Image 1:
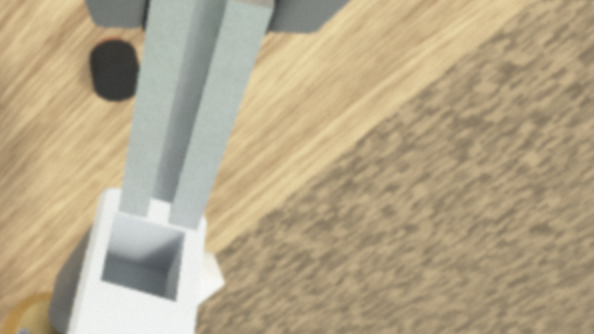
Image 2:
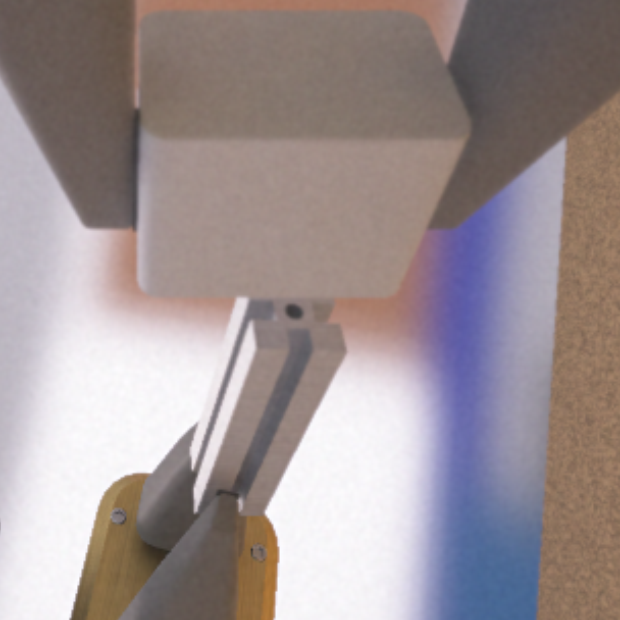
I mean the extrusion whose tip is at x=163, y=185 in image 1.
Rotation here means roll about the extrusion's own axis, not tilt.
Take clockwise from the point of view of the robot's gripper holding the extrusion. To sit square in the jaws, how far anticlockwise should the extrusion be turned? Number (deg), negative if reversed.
12.9
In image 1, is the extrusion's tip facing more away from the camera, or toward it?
Away
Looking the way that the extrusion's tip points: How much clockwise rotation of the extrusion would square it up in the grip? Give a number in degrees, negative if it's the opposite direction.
-12.9
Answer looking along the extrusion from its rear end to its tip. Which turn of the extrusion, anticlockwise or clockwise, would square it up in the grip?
Anticlockwise
